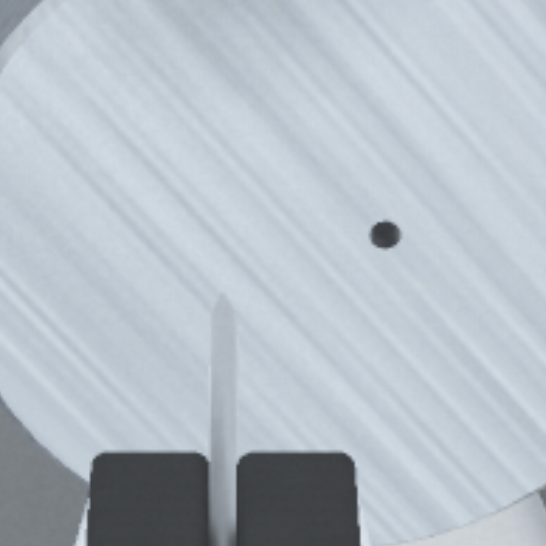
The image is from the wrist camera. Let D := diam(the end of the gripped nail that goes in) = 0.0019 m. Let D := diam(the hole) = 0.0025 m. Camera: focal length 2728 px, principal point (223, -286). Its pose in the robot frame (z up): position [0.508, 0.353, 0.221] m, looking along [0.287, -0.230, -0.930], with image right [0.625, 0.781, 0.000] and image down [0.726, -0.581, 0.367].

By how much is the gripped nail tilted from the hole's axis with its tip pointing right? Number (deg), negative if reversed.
0

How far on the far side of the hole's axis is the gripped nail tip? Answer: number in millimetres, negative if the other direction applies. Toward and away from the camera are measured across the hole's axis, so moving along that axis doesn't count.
-8.8

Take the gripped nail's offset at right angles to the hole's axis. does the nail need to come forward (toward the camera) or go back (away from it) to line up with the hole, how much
back, 8.8 mm

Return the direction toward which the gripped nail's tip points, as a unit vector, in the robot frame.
[0.00, 0.00, -1.00]

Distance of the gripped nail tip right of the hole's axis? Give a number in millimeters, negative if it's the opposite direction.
-12.3

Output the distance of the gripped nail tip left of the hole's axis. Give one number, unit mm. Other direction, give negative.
12.3

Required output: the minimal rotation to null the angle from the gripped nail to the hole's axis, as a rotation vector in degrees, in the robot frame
[0, 0, 0]

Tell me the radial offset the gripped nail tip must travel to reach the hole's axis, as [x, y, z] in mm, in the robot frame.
[14.3, 4.9, 0.0]

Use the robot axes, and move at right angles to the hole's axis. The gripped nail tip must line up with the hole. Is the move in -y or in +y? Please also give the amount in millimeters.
+y, 4.9 mm
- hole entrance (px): (385, 235)
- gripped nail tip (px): (223, 293)
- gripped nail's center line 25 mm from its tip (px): (223, 520)
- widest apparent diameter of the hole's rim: 32 px
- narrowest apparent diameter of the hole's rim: 27 px
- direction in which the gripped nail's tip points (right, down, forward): [0.00, -0.37, 0.93]

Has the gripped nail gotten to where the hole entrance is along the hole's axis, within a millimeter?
no
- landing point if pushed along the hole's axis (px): (223, 145)
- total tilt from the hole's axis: 0°
